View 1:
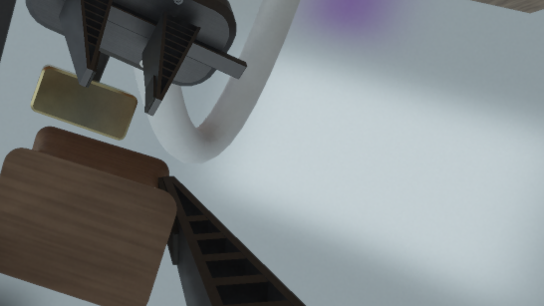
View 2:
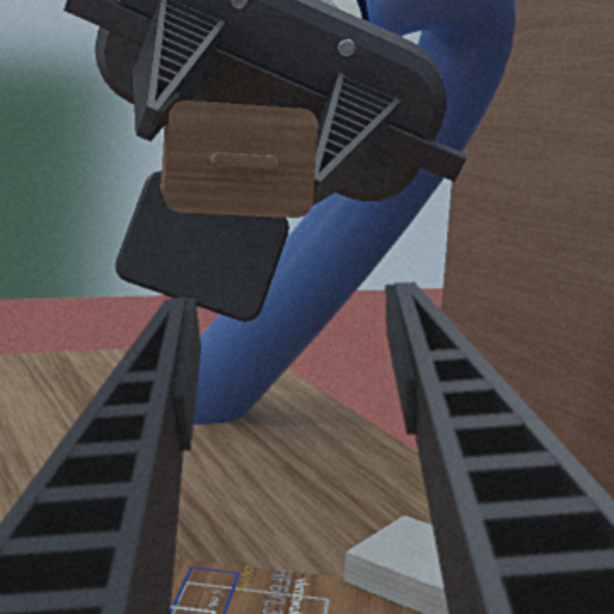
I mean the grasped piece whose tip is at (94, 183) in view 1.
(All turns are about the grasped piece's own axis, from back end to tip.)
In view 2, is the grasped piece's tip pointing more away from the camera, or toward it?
toward

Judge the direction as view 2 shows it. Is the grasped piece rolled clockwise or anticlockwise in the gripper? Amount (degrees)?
20 degrees anticlockwise

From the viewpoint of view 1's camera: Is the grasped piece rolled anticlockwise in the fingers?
no
